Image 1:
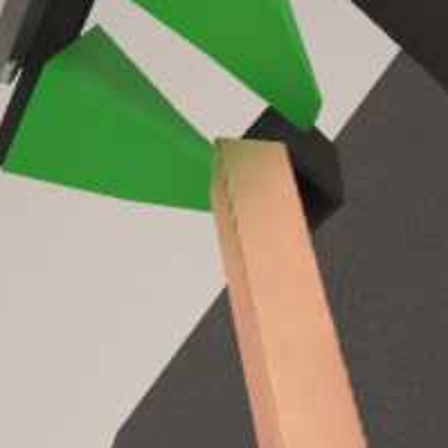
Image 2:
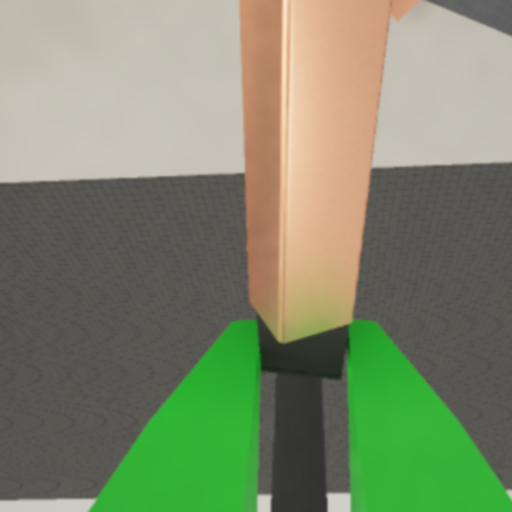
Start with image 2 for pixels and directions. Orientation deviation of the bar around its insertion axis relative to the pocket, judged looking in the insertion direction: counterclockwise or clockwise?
counterclockwise
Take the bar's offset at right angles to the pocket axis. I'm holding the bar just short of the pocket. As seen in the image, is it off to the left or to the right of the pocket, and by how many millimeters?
To the left, 1.4 mm
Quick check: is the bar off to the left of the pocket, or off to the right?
It's off to the left.
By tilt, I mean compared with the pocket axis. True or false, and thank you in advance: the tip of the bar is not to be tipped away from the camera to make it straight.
False
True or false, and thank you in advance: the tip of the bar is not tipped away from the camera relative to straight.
True
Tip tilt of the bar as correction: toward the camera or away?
As correction, the tip should be tilted 11° away from the camera.
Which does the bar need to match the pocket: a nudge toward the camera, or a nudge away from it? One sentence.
It needs a nudge away from the camera.
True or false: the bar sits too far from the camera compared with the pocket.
False
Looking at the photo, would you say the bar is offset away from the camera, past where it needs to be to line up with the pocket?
No
